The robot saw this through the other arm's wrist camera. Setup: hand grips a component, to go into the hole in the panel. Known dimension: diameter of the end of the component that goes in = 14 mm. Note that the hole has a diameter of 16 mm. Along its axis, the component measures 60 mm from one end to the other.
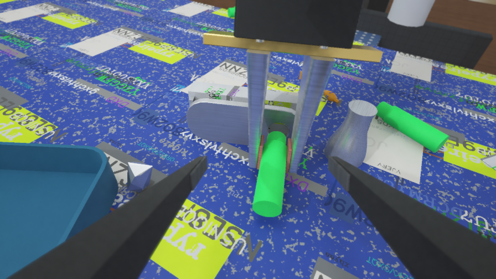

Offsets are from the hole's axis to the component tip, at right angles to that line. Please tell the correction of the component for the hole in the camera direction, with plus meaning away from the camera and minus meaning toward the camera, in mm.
+1.7 mm

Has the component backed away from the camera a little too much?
No

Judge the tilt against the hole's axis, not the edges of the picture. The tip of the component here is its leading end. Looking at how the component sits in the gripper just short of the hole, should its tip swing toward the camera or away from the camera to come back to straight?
Its tip should swing 3° away from the camera.

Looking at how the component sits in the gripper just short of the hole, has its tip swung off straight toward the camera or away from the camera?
Its tip has swung 3° toward the camera.

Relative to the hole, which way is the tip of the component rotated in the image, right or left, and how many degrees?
Right, 3 degrees
